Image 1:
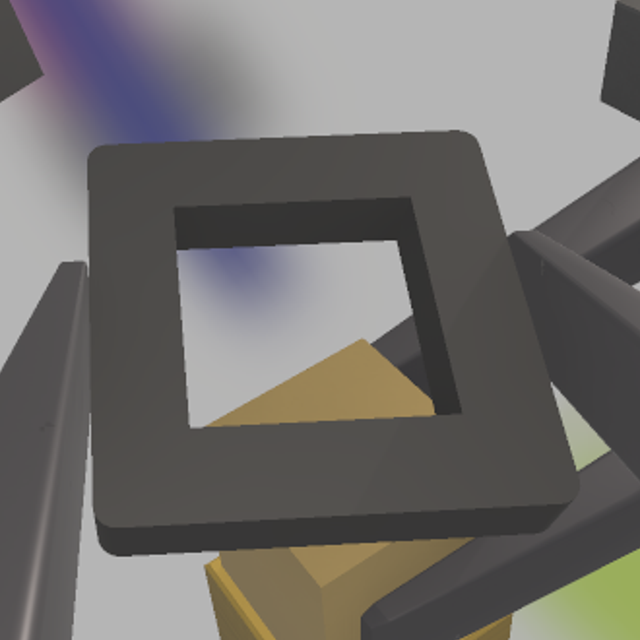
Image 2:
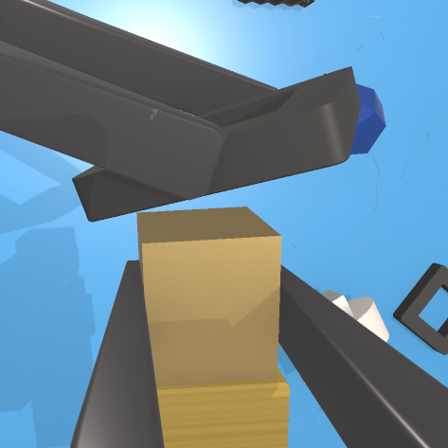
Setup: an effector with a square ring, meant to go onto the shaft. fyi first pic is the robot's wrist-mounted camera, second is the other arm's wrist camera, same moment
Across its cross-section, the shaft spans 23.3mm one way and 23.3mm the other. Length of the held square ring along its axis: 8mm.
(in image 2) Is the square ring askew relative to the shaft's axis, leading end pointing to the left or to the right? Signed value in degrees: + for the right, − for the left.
17
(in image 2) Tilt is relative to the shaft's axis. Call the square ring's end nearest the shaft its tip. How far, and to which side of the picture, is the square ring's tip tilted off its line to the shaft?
17° to the right
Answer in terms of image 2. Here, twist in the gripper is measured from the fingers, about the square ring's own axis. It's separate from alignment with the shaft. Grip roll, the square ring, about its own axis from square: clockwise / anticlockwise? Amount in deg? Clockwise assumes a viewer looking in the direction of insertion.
0°
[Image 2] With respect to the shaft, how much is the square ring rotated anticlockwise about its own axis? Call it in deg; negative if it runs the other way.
-28
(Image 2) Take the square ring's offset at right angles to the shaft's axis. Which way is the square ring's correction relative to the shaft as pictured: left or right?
Left
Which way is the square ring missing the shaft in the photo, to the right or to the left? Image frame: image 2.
It's missing it to the right.
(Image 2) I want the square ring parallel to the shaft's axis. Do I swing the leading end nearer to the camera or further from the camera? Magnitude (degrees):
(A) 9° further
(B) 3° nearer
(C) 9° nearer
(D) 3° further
B
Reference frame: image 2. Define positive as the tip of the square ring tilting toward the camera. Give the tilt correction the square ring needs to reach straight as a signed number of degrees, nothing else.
3
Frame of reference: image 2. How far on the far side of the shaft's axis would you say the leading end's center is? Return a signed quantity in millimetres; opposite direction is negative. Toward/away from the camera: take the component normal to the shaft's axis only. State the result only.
1.6
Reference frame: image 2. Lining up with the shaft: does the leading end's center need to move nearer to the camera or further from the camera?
Nearer
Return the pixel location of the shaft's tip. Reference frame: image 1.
(344, 449)
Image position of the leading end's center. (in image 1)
(299, 343)
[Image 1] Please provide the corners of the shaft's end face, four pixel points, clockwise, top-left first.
(194, 431), (362, 337), (507, 468), (320, 587)
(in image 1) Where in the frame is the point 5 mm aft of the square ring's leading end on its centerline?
(305, 319)
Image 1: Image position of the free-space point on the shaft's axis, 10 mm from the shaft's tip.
(340, 386)
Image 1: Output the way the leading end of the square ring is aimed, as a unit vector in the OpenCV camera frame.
[0.00, 0.57, 0.82]
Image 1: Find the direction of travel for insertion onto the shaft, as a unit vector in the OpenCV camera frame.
[0.14, 0.75, 0.64]
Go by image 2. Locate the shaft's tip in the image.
(200, 222)
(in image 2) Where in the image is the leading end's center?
(233, 160)
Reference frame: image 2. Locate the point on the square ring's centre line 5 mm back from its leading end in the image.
(225, 134)
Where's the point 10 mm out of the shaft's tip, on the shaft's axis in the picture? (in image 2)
(199, 169)
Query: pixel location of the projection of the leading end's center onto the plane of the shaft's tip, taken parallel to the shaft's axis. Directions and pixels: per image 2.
(233, 220)
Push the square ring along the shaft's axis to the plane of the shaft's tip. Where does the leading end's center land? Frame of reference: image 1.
(306, 414)
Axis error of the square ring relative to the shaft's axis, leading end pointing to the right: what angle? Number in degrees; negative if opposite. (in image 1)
-9
